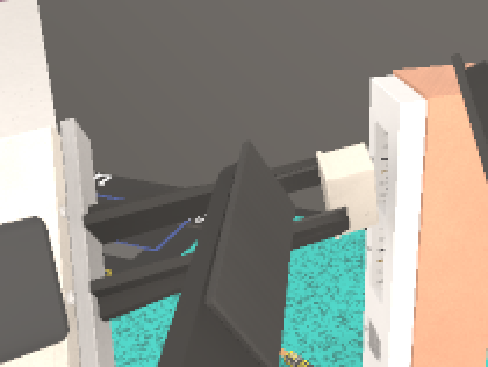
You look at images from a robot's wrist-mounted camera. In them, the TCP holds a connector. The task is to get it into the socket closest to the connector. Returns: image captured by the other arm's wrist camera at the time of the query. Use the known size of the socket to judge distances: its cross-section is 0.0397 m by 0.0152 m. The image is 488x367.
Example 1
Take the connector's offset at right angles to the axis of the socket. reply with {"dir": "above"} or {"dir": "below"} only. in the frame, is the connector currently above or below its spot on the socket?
{"dir": "below"}
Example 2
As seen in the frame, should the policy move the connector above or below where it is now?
Above
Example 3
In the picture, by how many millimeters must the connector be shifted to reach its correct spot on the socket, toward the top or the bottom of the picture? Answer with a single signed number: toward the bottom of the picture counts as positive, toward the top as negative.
-6.0 mm
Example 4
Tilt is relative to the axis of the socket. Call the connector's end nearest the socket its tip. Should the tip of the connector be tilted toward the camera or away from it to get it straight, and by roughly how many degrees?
Away from the camera, 10.5°
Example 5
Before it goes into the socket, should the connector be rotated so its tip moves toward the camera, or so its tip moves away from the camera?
It should be rotated so its tip moves away from the camera.
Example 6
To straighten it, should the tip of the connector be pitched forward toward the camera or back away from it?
The tip should be pitched back away from the camera.
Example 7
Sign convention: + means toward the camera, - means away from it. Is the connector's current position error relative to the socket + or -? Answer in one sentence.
The error is +.
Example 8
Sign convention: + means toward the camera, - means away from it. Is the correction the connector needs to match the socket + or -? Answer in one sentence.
The correction is -.
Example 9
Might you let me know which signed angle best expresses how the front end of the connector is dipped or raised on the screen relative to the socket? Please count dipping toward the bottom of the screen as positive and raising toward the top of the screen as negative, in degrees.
-7.4°
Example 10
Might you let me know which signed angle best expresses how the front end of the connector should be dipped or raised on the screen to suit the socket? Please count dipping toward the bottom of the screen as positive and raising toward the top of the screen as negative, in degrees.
+7.4°
